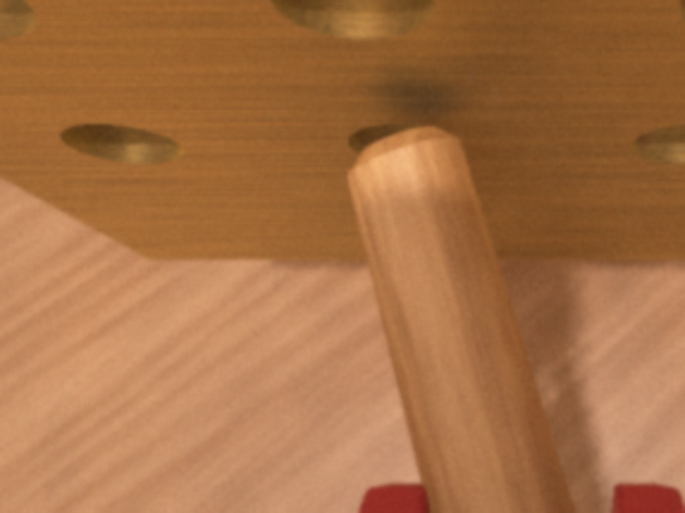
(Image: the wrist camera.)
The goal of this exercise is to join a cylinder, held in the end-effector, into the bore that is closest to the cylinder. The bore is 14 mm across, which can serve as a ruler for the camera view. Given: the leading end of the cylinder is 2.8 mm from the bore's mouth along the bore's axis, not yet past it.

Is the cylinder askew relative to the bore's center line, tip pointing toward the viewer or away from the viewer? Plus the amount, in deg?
Toward, 7 deg

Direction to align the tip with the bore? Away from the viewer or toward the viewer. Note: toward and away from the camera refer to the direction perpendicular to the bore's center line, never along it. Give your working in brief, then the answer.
Tip at [400, 141], bore at [405, 145]
Gap along the axis ≈ 2.8 mm
Pushed straight in, it lands at [402, 117]
Its miss has a component of 26.9 px toward the viewer
Scale that way ≈ 3.04 px/mm
Offset = 26.9 / 3.04 = 8.8 mm
Final answer: Away

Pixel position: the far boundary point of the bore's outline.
[403, 163]

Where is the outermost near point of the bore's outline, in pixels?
[407, 124]

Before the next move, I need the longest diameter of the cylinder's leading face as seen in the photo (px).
81 px

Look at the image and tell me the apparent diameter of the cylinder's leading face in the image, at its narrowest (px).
17 px

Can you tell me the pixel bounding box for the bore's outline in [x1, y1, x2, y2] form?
[348, 124, 461, 163]

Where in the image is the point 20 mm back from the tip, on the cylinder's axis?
[452, 331]

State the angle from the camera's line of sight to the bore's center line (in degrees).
70 deg
